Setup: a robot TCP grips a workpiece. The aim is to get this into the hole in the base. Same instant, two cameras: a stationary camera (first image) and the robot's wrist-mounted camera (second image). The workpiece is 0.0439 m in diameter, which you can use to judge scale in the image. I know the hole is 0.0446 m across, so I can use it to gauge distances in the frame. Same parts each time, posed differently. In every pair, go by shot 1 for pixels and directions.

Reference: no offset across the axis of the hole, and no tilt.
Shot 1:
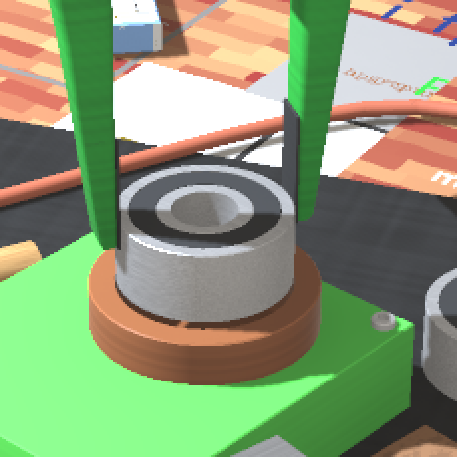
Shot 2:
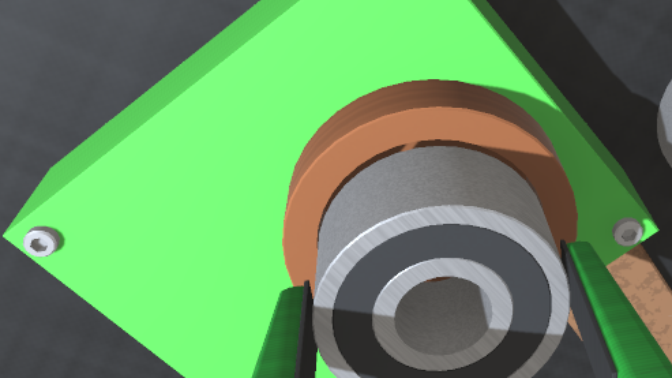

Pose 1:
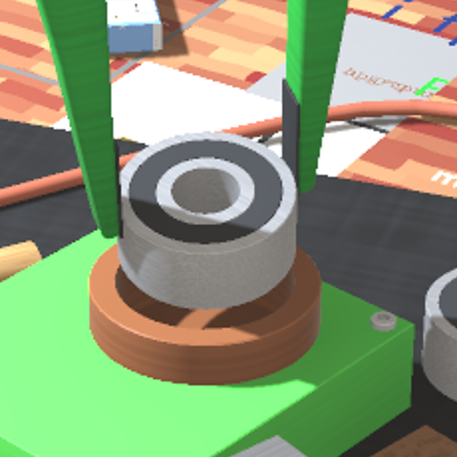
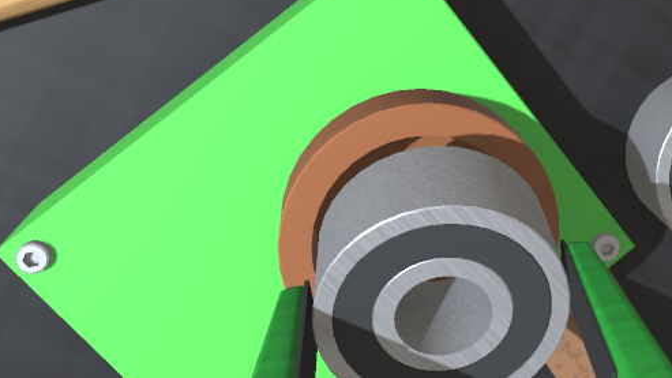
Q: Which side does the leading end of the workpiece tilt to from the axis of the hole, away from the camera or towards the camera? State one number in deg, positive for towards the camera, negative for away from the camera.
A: -12
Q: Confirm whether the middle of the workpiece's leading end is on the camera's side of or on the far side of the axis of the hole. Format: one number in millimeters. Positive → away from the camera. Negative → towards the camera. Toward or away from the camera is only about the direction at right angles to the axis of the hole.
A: 2.9
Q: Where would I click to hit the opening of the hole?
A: (204,279)
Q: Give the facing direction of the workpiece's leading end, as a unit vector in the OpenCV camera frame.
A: [0.04, 0.72, 0.69]

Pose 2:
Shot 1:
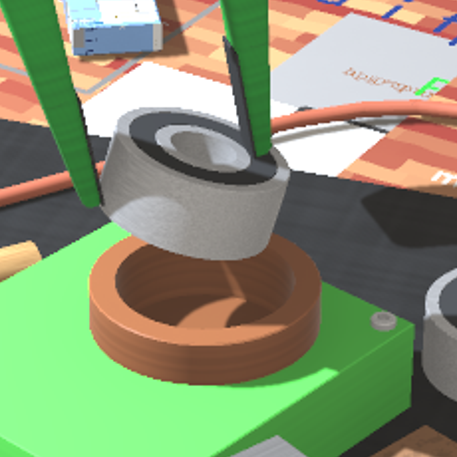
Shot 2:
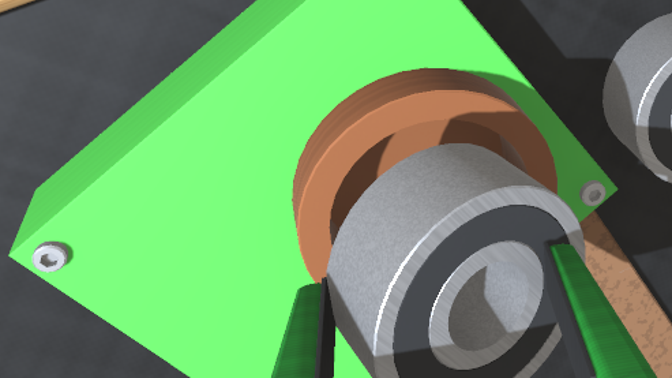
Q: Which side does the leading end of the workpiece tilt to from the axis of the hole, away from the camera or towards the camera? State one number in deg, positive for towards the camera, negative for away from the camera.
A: 5
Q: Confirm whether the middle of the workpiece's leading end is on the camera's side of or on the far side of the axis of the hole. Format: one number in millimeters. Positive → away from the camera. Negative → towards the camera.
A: 2.9
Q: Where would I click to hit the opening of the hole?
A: (204,279)
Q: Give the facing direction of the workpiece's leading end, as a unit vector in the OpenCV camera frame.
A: [-0.26, 0.86, 0.43]

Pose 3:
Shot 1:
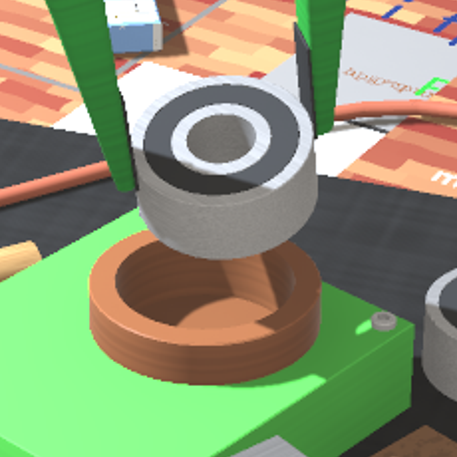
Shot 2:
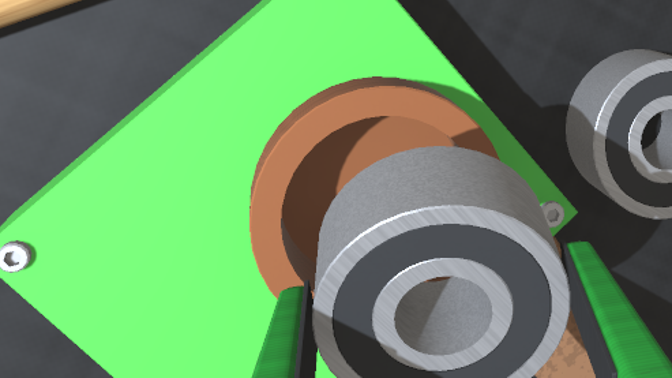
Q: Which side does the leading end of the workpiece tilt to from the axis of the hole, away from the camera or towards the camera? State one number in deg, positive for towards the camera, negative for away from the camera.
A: -16
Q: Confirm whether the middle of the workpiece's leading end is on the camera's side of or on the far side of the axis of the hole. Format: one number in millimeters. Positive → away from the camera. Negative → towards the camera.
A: 2.7
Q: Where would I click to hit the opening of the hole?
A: (204,279)
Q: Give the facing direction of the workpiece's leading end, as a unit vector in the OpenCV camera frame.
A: [0.11, 0.68, 0.73]

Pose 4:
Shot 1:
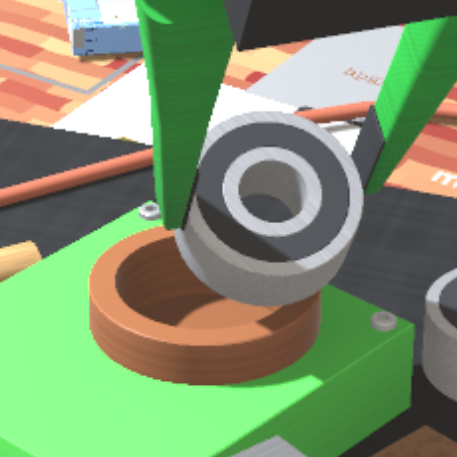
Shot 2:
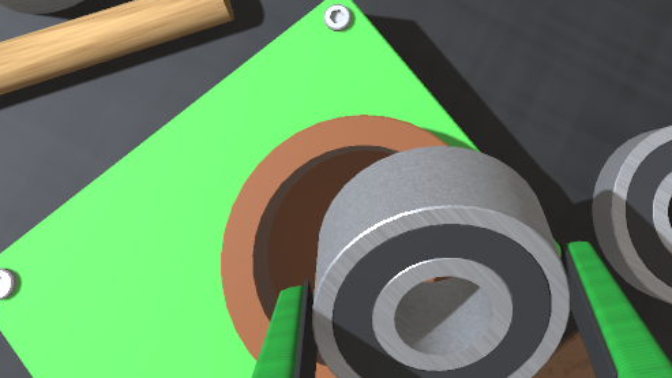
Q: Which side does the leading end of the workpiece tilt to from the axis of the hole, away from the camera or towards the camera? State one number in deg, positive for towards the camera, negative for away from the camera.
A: -34
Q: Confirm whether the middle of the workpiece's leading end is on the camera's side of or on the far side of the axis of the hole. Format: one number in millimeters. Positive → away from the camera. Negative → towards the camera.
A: 4.3
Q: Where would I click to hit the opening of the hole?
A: (204,279)
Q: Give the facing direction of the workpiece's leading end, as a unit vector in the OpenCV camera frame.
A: [-0.10, 0.42, 0.90]
